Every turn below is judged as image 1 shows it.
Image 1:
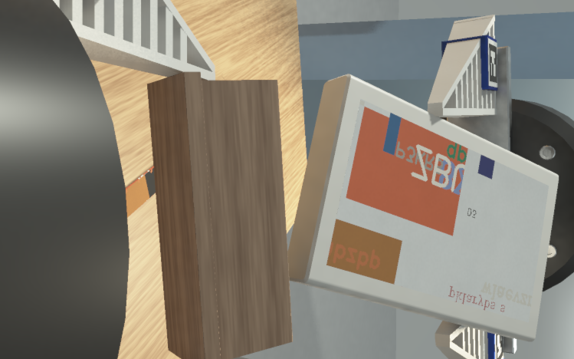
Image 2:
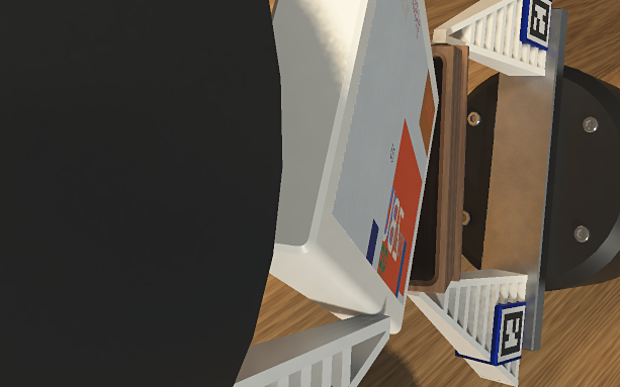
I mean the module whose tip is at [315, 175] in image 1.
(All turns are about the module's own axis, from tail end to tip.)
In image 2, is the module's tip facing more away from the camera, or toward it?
away
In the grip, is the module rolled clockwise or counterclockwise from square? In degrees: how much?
counterclockwise, 5 deg
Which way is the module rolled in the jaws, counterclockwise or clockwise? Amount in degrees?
counterclockwise, 5 deg
